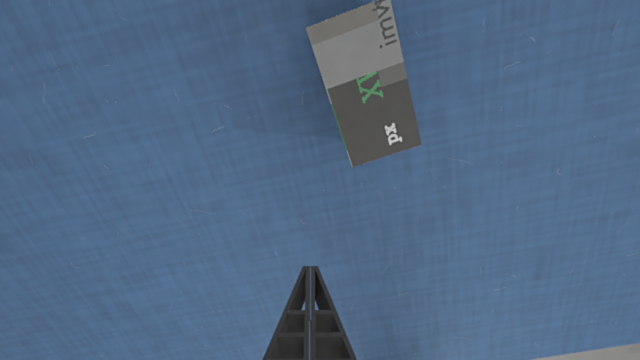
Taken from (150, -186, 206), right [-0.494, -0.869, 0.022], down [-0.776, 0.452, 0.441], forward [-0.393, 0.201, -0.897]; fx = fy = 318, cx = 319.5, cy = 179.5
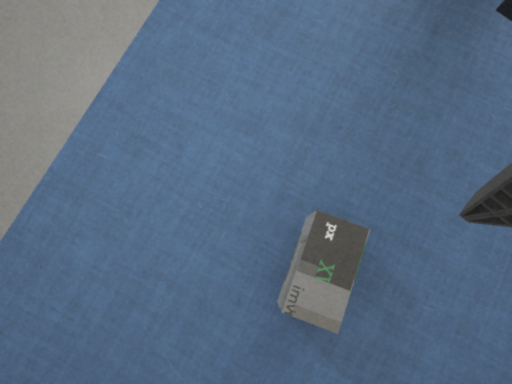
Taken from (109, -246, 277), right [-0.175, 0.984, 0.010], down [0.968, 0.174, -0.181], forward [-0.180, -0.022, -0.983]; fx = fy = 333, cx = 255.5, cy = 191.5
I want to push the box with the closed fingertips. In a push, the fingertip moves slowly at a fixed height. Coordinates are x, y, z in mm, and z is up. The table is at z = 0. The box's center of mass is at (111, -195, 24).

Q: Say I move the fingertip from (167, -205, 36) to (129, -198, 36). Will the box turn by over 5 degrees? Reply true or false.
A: false
